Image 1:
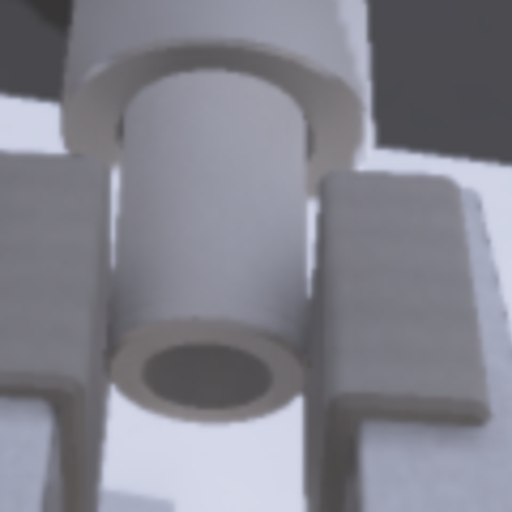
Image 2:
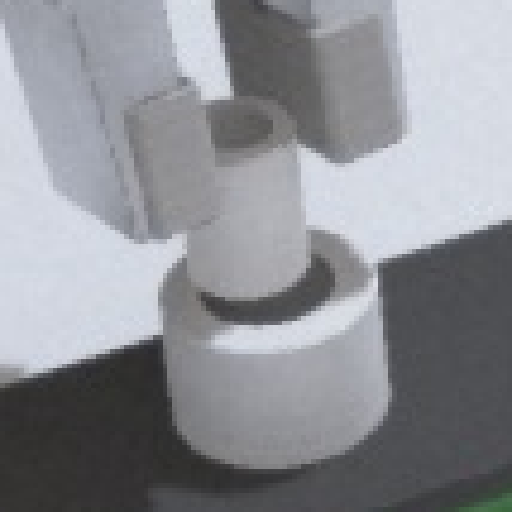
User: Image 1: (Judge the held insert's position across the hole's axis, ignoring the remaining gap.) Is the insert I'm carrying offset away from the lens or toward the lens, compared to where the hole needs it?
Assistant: It's offset toward the lens.
